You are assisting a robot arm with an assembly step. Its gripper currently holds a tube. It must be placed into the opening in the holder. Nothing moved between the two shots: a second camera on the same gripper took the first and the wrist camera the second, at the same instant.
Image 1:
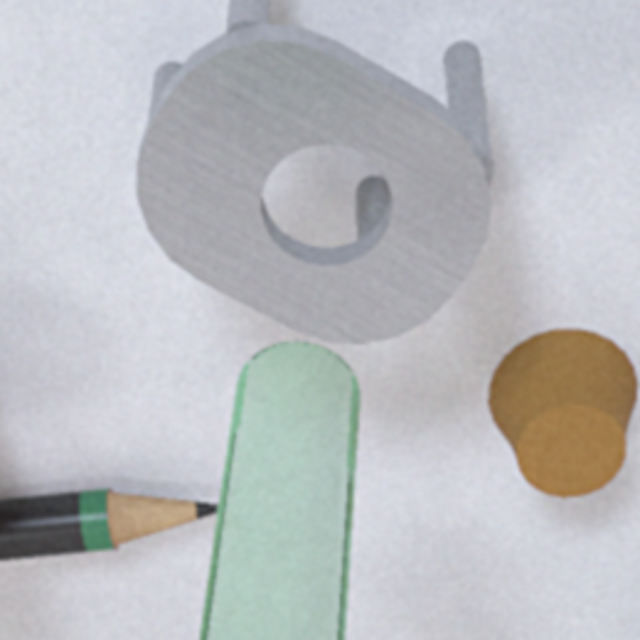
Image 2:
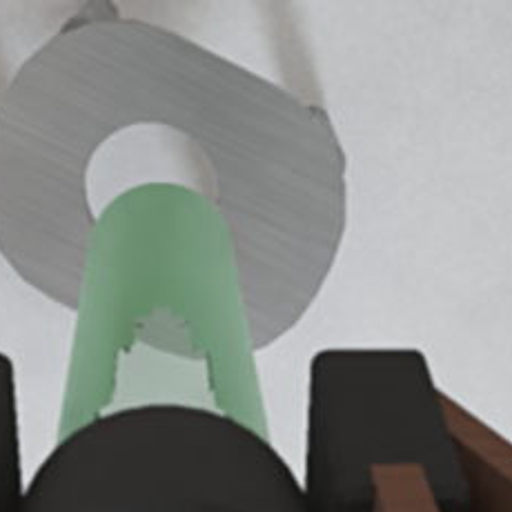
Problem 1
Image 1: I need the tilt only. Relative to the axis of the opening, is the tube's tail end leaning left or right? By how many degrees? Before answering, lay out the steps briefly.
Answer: Tip at [298, 392]
30 mm back along its center line: [281, 555]
If it were straight, that would be at [294, 558]
The difference has a component of 12.8 px left
At about 10.25 px/mm, that's 12.8 / 10.25 = 1.2 mm
Its tail end leans asin(1.2 / 30) = 2° that way, so its tip points right
So: Left, 2°
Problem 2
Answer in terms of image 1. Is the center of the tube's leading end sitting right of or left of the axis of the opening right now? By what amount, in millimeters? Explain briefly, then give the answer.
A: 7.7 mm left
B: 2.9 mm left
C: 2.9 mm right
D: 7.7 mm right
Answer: Tip at [298, 392], opening at [326, 206]
Gap along the axis ≈ 39.6 mm
Pushed straight in, it lands at [302, 216]
Its miss has a component of 23.8 px left
Scale that way ≈ 8.2 px/mm
Offset = 23.8 / 8.2 = 2.9 mm
So: B
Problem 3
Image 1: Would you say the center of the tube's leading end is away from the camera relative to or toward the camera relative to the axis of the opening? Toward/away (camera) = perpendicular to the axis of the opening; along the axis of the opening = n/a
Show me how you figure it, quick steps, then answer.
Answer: Tip at [298, 392], opening at [326, 206]
Gap along the axis ≈ 39.6 mm
Pushed straight in, it lands at [302, 216]
Its miss has a component of 10.5 px away from the camera
Scale that way ≈ 7.56 px/mm
Offset = 10.5 / 7.56 = 1.4 mm
So: Away
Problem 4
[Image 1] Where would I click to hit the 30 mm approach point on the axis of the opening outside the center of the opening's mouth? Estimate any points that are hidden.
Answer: [325, 334]
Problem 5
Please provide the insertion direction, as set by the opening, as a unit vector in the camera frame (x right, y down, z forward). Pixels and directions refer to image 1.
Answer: [0.01, -0.68, 0.73]
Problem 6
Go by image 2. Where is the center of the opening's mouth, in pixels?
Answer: [150, 194]
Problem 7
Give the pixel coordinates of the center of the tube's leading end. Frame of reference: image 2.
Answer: [160, 253]
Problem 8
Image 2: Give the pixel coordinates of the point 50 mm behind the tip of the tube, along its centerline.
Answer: [163, 424]
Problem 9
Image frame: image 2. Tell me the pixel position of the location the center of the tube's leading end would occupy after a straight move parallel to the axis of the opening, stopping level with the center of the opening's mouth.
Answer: [173, 180]
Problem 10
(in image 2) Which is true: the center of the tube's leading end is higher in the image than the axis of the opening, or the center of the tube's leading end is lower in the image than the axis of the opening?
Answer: Higher
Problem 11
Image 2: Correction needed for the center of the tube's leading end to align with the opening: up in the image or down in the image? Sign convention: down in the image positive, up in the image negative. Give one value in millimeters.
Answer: 1.6
